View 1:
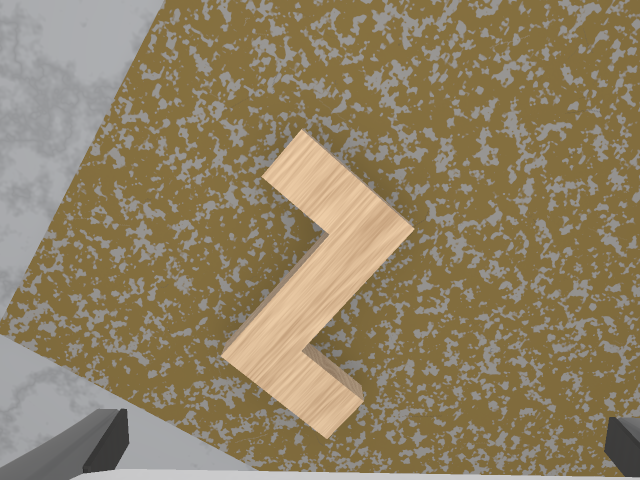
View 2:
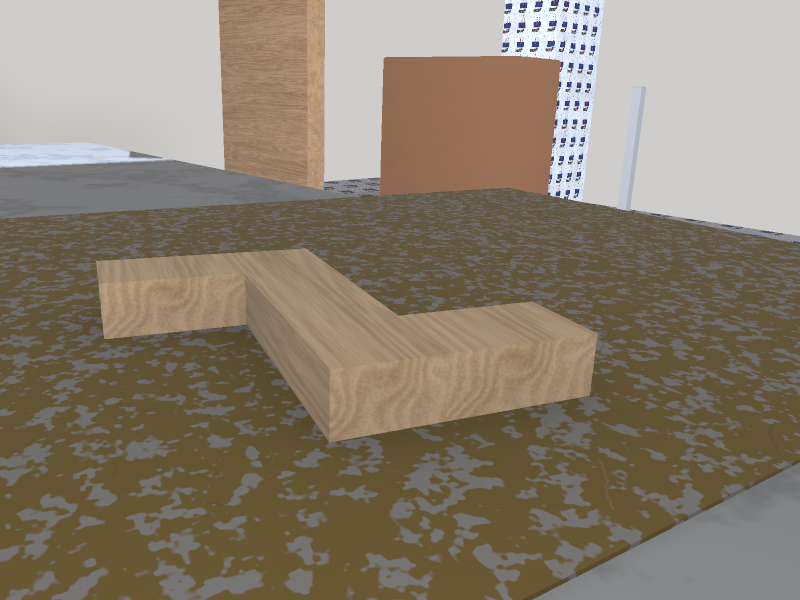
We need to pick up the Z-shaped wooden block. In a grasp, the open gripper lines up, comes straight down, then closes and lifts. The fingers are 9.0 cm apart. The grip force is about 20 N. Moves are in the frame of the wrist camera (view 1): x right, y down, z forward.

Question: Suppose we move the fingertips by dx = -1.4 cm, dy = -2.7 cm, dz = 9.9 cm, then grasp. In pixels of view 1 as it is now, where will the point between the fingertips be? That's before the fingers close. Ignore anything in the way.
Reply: (305, 264)

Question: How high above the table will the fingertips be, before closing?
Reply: 2.9 cm

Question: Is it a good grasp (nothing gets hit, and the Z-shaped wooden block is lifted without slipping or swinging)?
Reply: No.
